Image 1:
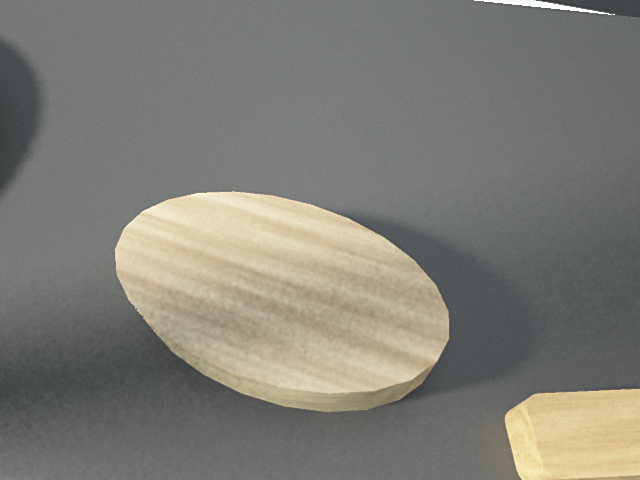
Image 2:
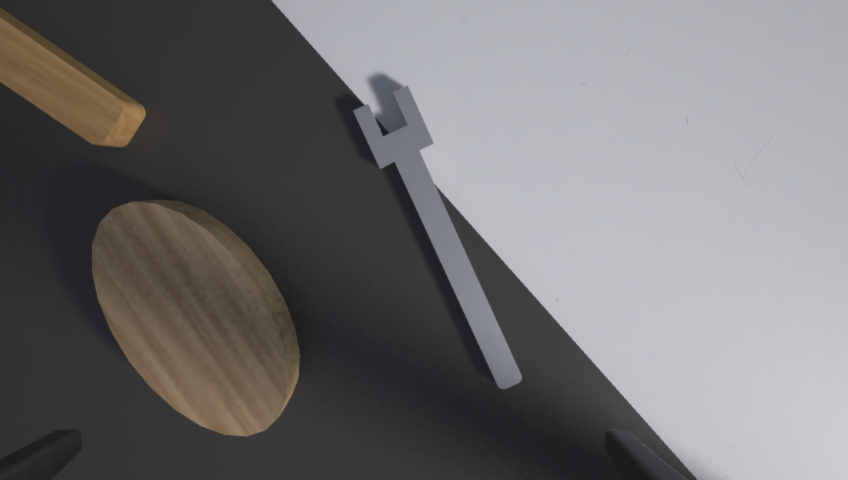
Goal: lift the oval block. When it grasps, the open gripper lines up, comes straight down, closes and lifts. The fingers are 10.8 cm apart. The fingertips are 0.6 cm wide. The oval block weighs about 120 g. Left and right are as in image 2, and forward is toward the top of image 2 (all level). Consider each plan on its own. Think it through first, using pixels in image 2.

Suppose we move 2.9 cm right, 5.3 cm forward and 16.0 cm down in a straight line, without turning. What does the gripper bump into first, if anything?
Path of the gripper's tip: (343, 440) to (446, 181)
Height above the table: 17.9 cm to 1.9 cm
Nothing is in the way.
Answer: Nothing

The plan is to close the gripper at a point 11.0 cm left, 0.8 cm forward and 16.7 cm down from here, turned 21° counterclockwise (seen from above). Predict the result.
Open fingertips: (72, 308) and (269, 232)
Their height above the table: 1.3 cm
Way in: clear.
The fingers overlap it by 1.4 cm from their tips.
Width at the pads: 6.8 cm
Once gripped, the pads press on it about 15° from head-on.
Weight: about 120 g
Center of mass: (201, 315), 2.7 cm horizontally from the middle of where it's gripped
The pads can hold that.
Answer: It's held firmly, and lifts cleanly.

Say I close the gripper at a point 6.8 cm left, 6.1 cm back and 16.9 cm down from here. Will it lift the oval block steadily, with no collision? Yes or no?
Open fingertips: (157, 398) and (364, 398)
Their height above the table: 1.1 cm
Way in: clear.
The fingers overlap it by 1.6 cm from their tips.
They meet a corner or a slope.
That's too steep for friction to hold.
Answer: No

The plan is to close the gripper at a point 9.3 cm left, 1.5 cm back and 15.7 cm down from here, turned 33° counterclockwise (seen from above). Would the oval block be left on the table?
Open fingertips: (109, 376) and (290, 260)
Their height above the table: 2.3 cm
Way in: clear.
The fingers overlap it by 0.4 cm from their tips.
Width at the pads: 7.2 cm
Once gripped, the pads press on it head-on.
Weight: about 120 g
Center of mass: (201, 315), 0.1 cm horizontally from the middle of where it's gripped
The pads can hold that.
Answer: No

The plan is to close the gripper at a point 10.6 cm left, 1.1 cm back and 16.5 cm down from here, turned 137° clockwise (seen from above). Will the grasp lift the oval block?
Open fingertips: (105, 377) and (256, 235)
Their height above the table: 1.4 cm
Way in: clear.
The fingers overlap it by 1.2 cm from their tips.
Width at the pads: 7.2 cm
Once gripped, the pads press on it about 5° from head-on.
Weight: about 120 g
Center of mass: (201, 315), 1.0 cm horizontally from the middle of where it's gripped
The pads can hold that.
Answer: Yes

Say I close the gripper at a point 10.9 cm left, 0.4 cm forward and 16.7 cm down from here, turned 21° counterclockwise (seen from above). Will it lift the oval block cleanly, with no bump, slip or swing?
Open fingertips: (76, 316) and (272, 240)
Their height above the table: 1.3 cm
Way in: clear.
The fingers overlap it by 1.4 cm from their tips.
Width at the pads: 7.0 cm
Once gripped, the pads press on it about 10° from head-on.
Weight: about 120 g
Center of mass: (201, 315), 2.3 cm horizontally from the middle of where it's gripped
The pads can hold that.
Answer: Yes

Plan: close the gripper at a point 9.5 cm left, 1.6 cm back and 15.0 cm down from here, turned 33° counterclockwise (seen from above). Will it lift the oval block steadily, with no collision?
Open fingertips: (98, 384) and (283, 265)
Their height above the table: 2.9 cm
Way in: clear.
Between the pads: nothing. They close 0.3 cm short of it.
Answer: No
